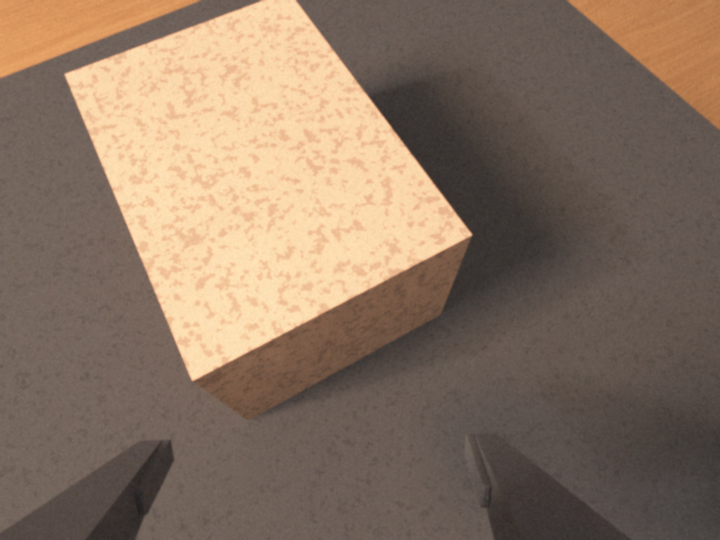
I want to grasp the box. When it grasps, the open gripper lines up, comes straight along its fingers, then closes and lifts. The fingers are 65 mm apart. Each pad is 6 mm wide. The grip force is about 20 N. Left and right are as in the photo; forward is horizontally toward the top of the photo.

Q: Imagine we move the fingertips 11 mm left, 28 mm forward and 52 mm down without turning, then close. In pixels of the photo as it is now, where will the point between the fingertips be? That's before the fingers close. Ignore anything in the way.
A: [301, 376]

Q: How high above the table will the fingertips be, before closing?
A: 40 mm

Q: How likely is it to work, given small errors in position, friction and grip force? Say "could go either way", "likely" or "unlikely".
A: unlikely

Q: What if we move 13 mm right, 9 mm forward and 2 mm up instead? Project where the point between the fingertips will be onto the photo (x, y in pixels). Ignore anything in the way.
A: [377, 401]

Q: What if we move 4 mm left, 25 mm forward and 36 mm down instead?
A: [318, 373]

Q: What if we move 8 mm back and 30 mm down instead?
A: [327, 489]

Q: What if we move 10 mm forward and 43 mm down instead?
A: [331, 427]

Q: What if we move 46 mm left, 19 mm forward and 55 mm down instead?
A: [197, 404]

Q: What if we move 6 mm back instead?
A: [318, 474]

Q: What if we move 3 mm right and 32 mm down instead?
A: [337, 458]
